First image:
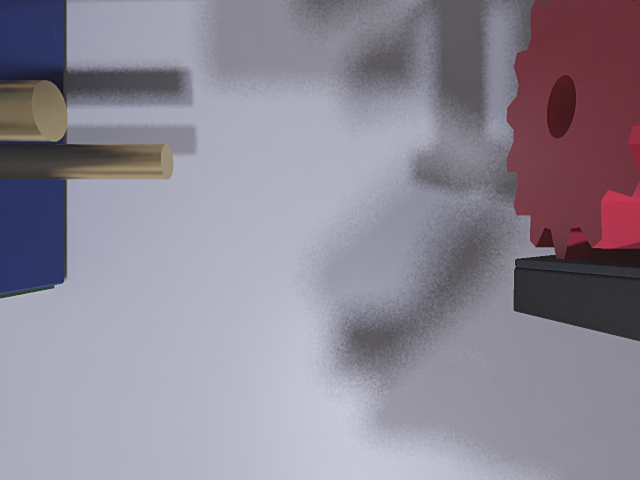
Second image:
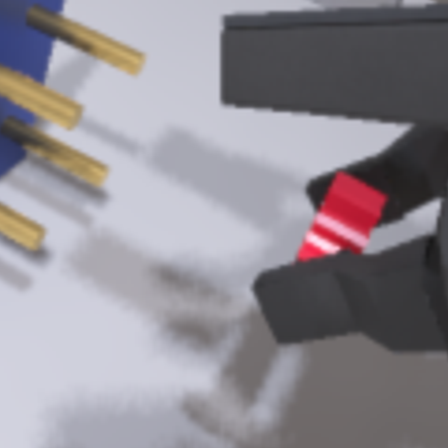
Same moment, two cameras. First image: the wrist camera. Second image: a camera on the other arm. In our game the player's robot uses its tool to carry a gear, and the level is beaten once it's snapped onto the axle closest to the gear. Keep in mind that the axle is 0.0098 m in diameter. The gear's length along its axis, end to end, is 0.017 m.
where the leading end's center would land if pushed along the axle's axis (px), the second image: (75, 123)
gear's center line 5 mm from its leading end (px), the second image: (316, 250)
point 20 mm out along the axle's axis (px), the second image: (128, 144)
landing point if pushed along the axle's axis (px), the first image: (59, 109)
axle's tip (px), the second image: (76, 117)
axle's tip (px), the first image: (50, 111)
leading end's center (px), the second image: (302, 243)
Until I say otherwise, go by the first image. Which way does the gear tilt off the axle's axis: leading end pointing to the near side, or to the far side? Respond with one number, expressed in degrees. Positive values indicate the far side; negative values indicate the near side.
0
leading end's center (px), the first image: (560, 107)
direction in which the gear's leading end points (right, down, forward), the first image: [-1.00, -0.01, 0.03]
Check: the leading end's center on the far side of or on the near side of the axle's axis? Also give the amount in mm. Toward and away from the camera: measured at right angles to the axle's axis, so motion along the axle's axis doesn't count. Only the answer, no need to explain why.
3 mm to the far side
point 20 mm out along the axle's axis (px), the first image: (169, 110)
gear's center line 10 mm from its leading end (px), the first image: (622, 107)
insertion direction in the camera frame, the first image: [-1.00, -0.01, 0.03]
